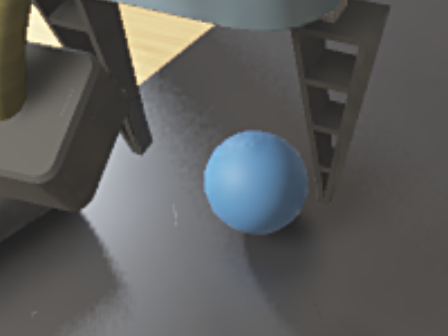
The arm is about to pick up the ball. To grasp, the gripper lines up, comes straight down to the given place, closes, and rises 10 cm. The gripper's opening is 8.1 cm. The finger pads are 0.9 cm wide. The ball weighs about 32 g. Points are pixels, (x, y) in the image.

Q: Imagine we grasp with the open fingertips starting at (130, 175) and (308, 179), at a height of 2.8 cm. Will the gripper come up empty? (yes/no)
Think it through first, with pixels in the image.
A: Way in: clear.
The fingers overlap it by 1.9 cm from their tips.
Width at the pads: 4.5 cm
Once gripped, the pads press on it about 10° from head-on.
Weight: about 32 g
Center of mass: (256, 182), 0.2 cm horizontally from the middle of where it's gripped
The pads can hold that.
Answer: no
